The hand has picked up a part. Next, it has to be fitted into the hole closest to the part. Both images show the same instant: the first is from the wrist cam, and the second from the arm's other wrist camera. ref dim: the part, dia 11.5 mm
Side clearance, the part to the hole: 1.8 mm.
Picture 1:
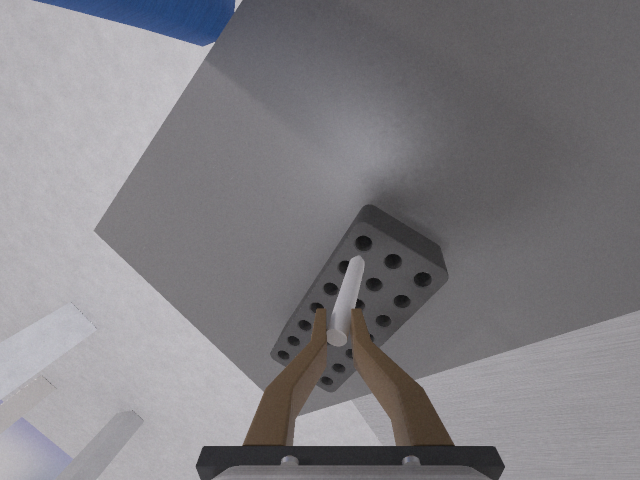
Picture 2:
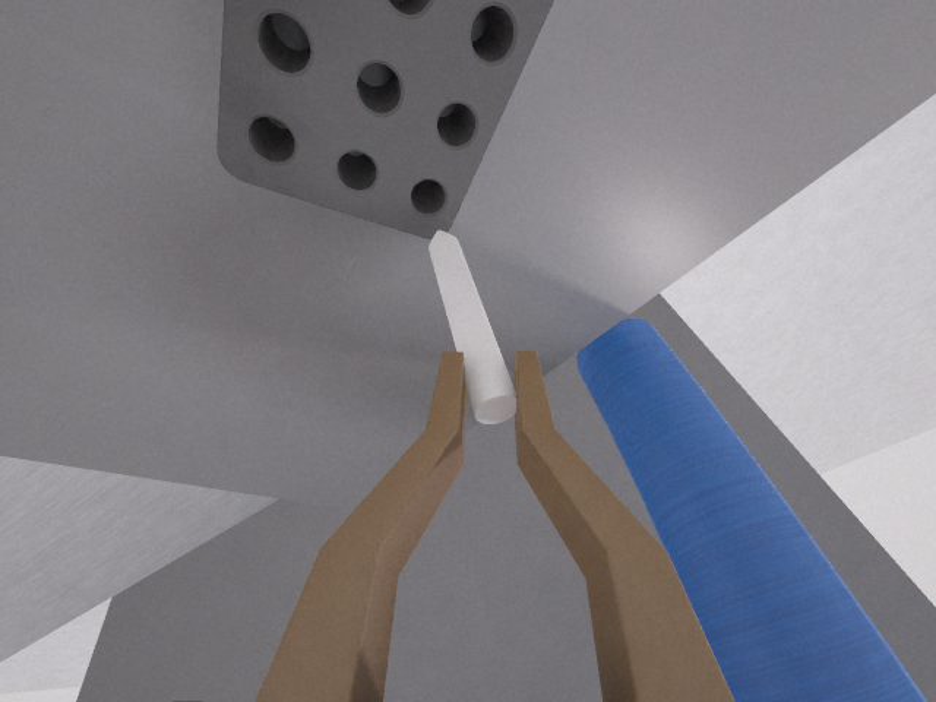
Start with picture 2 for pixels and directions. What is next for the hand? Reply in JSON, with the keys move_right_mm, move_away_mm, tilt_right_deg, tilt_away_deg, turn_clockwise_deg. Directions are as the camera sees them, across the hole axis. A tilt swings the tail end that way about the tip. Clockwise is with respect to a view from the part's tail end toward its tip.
{"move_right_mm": 0.1, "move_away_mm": -1.7, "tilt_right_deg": 0, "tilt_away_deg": 0, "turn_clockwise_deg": 0}
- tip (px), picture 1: (359, 256)
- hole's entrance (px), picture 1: (363, 244)
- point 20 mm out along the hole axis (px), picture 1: (360, 255)
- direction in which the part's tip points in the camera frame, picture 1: [0.25, -0.43, 0.87]
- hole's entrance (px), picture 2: (428, 198)
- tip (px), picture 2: (439, 233)
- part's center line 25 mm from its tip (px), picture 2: (451, 270)
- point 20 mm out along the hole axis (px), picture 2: (436, 221)
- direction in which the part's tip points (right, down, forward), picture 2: [-0.23, -0.71, 0.66]
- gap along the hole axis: 26 mm
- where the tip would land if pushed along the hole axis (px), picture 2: (429, 202)
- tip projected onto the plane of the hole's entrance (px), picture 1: (363, 242)
